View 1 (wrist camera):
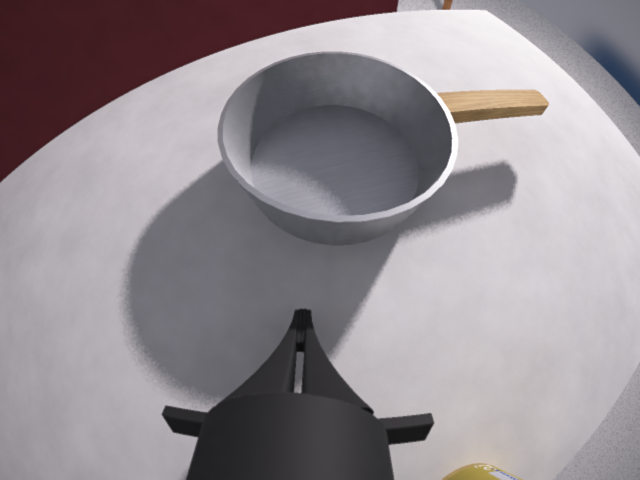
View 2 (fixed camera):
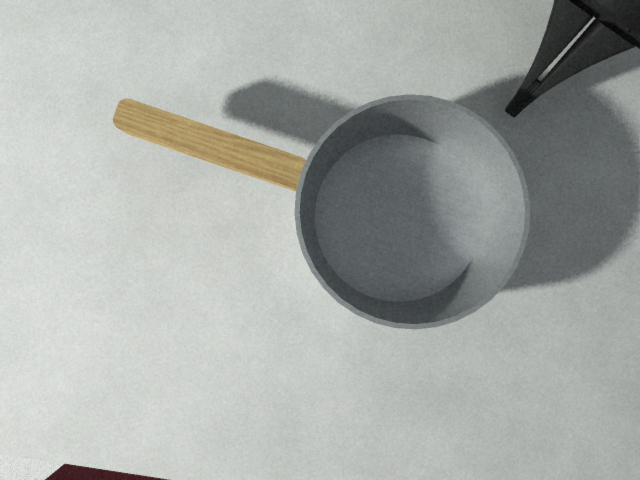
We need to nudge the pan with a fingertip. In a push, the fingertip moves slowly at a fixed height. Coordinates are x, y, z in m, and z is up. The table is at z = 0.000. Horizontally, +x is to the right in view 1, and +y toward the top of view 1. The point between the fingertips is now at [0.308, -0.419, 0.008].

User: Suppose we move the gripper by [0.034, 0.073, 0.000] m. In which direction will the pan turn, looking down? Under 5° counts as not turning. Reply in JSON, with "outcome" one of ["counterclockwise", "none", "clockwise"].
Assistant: {"outcome": "counterclockwise"}

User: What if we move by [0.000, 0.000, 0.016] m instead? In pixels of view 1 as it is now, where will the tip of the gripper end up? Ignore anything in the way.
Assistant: [301, 309]
